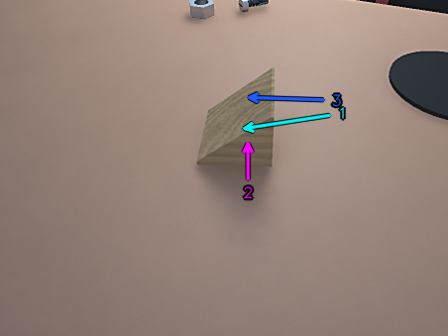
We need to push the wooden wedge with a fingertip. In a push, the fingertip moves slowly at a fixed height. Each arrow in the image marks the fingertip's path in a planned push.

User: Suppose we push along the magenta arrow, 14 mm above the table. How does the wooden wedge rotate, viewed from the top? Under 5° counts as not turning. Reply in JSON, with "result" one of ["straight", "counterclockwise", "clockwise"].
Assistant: {"result": "straight"}
